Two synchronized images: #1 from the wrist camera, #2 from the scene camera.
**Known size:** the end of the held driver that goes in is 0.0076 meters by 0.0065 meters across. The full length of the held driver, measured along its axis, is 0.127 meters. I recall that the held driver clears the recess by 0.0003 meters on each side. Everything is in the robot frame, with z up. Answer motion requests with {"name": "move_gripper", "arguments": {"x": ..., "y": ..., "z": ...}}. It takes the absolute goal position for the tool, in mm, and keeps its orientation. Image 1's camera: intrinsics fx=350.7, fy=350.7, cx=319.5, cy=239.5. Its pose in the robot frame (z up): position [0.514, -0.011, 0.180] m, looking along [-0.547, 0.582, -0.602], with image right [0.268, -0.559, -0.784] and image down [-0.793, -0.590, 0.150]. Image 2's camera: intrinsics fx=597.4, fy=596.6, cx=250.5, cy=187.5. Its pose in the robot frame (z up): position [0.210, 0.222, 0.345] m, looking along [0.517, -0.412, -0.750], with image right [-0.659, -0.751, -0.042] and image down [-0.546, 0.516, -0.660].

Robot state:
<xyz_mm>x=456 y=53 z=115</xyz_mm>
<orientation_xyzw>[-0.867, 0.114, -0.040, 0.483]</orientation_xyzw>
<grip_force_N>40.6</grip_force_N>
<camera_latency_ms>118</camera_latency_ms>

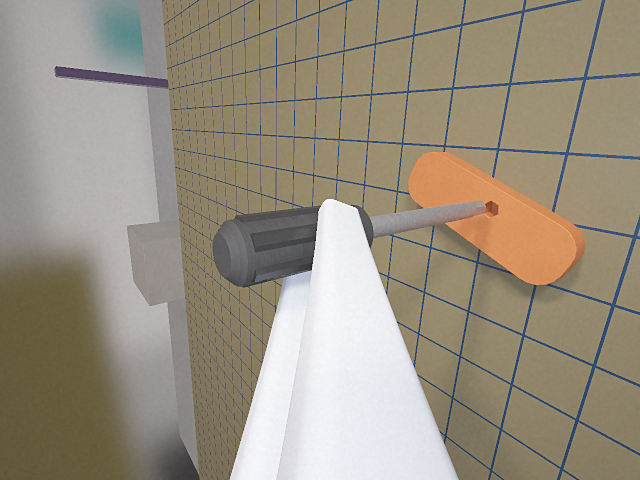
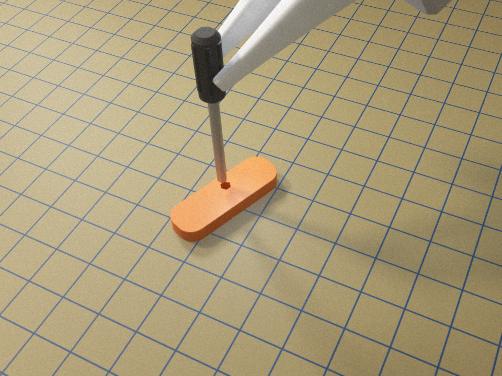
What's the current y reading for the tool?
53 mm
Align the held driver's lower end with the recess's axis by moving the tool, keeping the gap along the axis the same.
{"name": "move_gripper", "arguments": {"x": 455, "y": 51, "z": 115}}
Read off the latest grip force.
40.6 N
